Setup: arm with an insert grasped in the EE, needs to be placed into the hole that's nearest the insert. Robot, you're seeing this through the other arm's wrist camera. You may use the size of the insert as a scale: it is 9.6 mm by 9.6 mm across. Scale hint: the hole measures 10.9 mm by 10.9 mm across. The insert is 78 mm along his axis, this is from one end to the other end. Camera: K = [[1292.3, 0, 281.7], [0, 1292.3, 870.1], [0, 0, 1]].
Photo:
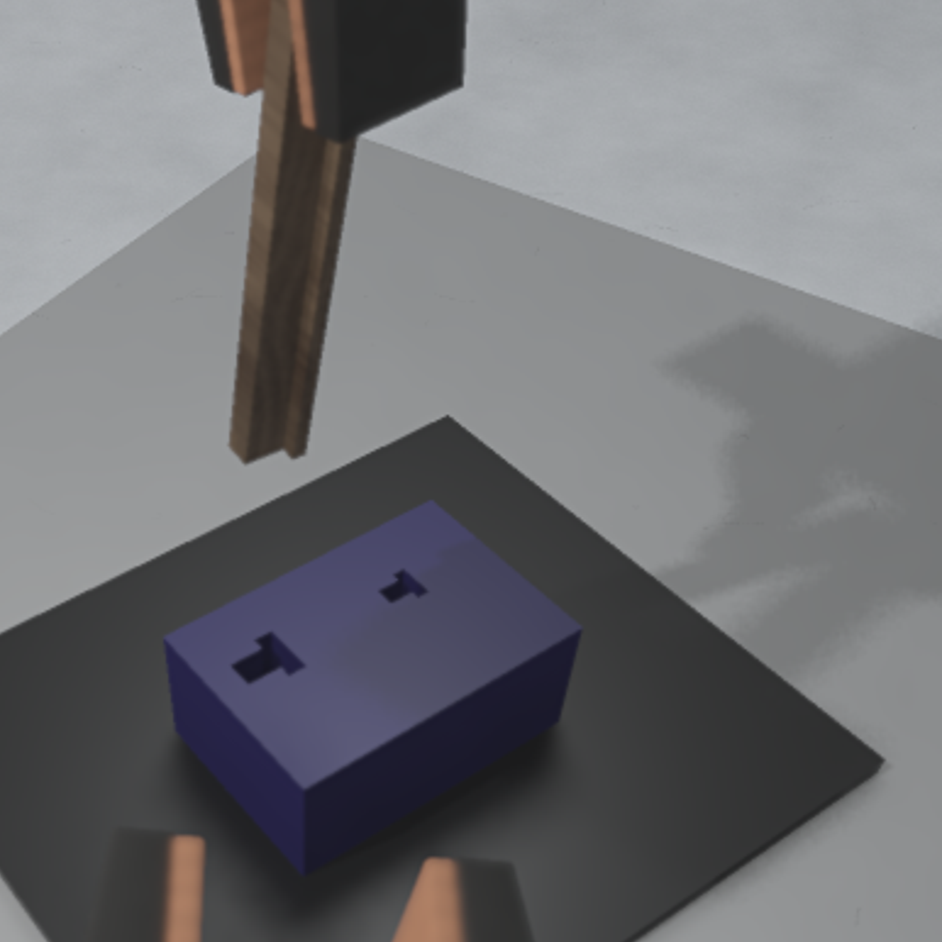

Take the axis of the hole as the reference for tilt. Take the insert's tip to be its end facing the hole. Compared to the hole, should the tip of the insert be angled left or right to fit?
Right.

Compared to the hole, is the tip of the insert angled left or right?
Left.

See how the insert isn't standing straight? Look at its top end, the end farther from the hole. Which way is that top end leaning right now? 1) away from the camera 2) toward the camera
2

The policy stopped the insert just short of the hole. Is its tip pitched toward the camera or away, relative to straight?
Its tip is pitched away from the camera.

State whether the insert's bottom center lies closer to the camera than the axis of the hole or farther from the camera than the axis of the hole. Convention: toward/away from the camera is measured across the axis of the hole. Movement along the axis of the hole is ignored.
farther

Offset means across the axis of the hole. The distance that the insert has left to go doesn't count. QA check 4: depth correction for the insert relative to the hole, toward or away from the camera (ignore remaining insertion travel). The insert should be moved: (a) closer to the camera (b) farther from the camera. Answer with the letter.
a

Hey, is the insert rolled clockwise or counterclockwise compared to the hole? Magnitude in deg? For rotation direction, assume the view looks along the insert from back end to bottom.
0°

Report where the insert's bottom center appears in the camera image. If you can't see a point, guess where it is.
(262, 448)

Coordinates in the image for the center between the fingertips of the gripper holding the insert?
(334, 84)

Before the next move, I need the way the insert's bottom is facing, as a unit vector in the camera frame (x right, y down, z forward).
[-0.11, 0.51, 0.86]

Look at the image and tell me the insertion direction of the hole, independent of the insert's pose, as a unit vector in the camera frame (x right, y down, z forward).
[0.01, 0.56, 0.83]

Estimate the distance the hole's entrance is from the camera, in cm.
23.6 cm

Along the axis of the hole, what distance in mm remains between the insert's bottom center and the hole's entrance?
43.6 mm

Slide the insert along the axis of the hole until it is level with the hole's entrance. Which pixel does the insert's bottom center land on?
(268, 647)

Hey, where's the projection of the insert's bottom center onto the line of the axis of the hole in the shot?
(257, 462)
